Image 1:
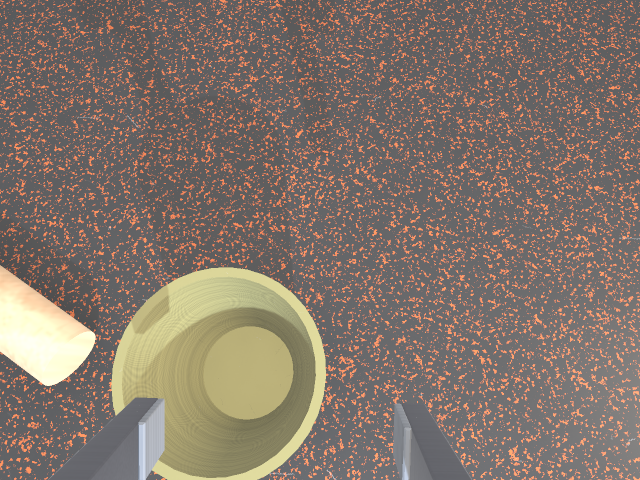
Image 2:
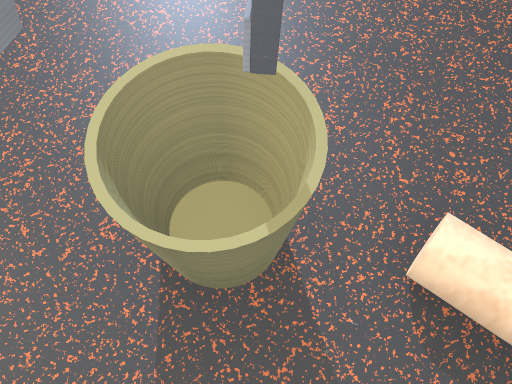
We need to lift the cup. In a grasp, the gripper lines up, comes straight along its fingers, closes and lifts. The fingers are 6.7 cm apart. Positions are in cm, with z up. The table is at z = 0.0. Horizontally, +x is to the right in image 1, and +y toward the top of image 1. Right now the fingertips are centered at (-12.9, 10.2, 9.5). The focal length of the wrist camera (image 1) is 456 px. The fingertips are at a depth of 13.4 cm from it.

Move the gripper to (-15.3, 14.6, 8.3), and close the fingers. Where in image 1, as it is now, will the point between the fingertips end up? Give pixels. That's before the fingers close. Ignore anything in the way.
(216, 286)

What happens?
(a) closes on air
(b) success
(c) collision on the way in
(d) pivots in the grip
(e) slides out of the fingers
a

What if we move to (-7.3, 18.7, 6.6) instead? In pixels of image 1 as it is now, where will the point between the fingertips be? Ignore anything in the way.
(428, 195)

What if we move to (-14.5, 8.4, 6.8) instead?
(237, 475)
